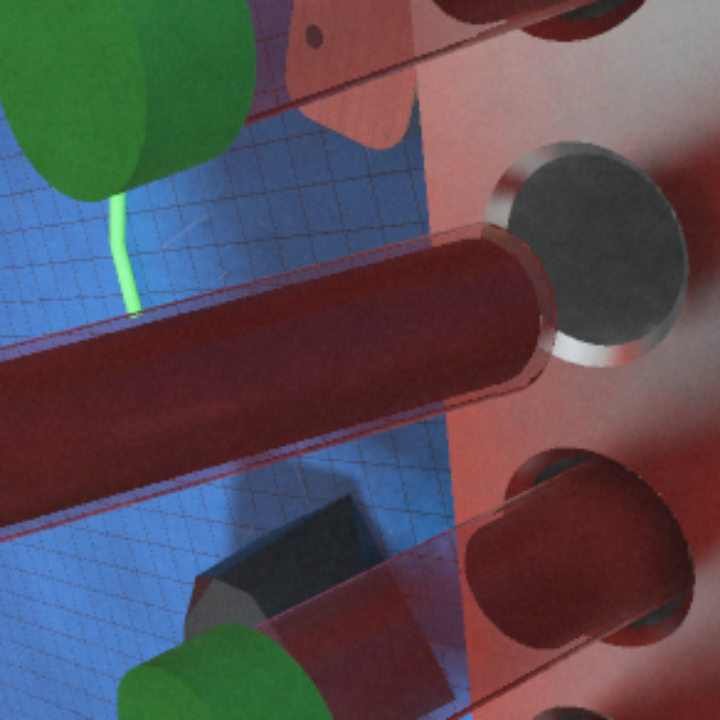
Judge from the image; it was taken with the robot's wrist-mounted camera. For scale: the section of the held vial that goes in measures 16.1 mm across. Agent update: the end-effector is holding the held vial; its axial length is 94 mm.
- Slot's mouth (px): (578,256)
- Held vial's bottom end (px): (499,306)
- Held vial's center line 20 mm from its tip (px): (307,359)
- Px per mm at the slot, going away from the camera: 9.0
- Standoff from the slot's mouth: 10 mm
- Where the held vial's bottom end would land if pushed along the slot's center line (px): (575,273)
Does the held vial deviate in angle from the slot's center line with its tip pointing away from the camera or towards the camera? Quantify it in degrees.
7° towards
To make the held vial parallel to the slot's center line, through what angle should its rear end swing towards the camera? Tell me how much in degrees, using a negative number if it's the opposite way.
7
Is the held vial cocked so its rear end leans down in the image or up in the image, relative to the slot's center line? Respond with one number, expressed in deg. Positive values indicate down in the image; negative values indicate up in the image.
-7
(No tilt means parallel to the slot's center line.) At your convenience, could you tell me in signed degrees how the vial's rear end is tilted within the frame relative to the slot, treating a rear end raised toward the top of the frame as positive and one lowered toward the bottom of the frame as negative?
+7°
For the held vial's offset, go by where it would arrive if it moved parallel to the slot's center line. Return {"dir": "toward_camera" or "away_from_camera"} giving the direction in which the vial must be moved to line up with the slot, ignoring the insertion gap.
{"dir": "toward_camera"}
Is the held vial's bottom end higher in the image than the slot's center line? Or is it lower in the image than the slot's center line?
Lower
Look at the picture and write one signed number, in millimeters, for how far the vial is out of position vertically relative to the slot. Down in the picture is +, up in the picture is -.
+1 mm
